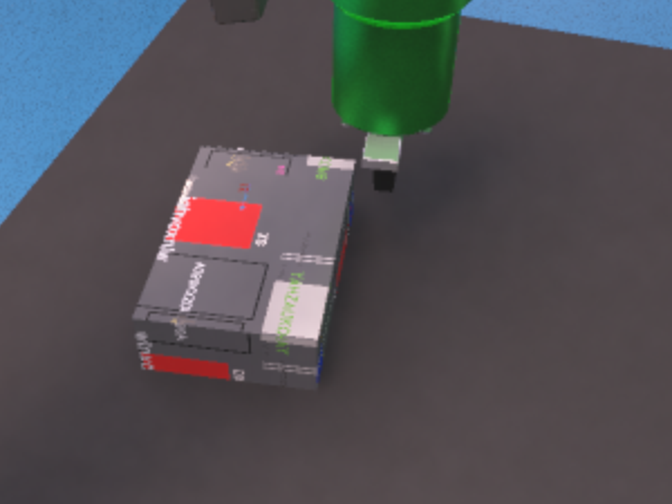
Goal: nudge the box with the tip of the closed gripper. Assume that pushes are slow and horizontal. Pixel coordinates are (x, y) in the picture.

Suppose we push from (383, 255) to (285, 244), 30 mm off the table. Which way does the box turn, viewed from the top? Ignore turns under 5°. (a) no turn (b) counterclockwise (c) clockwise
a
